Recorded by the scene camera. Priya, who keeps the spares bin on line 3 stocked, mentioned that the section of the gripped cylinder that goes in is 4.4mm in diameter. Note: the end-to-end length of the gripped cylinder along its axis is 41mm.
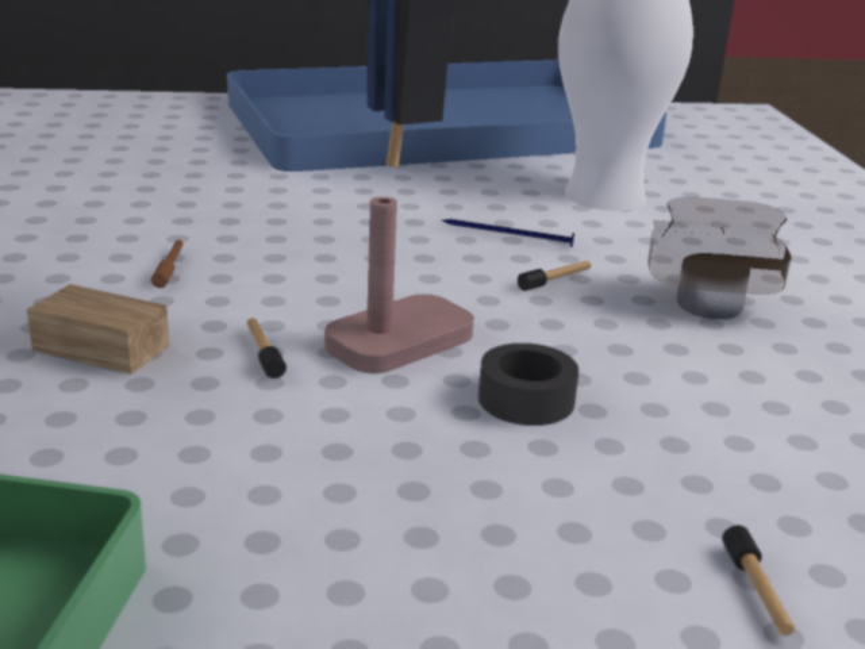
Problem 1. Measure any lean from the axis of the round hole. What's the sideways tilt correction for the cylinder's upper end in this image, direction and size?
Left, 6°

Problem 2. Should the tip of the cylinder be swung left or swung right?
It should be swung right.

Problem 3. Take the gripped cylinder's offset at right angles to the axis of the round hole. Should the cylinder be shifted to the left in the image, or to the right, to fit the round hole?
It should be shifted to the left.
